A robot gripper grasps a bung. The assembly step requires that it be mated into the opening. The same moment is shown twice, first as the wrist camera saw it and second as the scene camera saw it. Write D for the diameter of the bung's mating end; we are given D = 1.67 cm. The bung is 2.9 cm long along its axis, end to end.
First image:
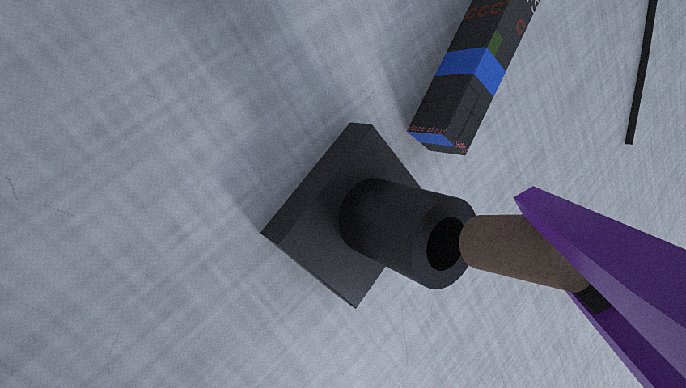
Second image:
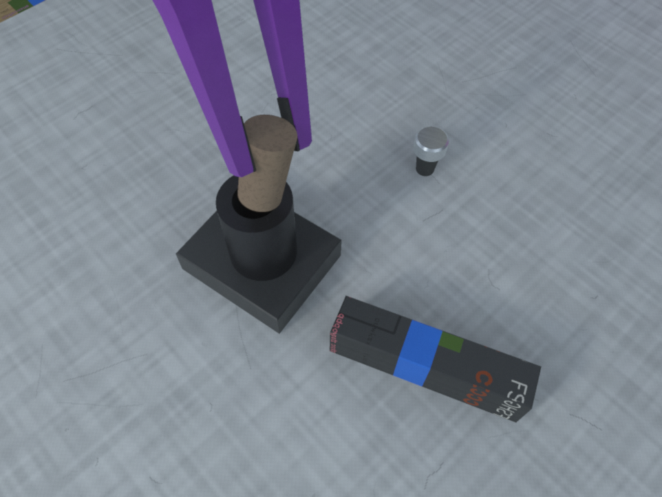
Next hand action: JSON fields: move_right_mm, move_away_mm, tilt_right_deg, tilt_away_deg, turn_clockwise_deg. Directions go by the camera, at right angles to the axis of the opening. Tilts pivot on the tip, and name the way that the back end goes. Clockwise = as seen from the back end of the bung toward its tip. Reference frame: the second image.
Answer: {"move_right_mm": -2.2, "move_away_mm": 4.4, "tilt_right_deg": -12, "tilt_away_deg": -6, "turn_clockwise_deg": 0}
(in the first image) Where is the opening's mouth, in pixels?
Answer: (446, 243)
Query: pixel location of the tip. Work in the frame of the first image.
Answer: (480, 242)
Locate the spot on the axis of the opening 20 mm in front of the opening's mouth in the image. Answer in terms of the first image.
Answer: (504, 265)
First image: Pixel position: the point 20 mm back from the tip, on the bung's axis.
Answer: (540, 248)
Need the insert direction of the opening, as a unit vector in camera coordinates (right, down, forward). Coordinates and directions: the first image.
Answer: [-0.55, -0.18, 0.82]
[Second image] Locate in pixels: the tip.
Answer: (259, 195)
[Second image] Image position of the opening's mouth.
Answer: (254, 199)
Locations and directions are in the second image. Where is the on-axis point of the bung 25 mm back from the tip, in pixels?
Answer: (268, 142)
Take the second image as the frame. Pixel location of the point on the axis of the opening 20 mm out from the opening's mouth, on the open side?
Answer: (248, 166)
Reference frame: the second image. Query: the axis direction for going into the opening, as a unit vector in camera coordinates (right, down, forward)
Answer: [-0.01, 0.50, 0.86]
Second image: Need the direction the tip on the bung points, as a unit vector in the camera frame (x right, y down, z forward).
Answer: [-0.20, 0.62, 0.76]
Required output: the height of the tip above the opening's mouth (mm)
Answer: 8 mm
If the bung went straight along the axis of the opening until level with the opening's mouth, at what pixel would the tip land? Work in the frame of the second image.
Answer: (262, 208)
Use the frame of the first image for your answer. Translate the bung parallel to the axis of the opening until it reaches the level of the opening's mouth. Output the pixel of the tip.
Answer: (457, 234)
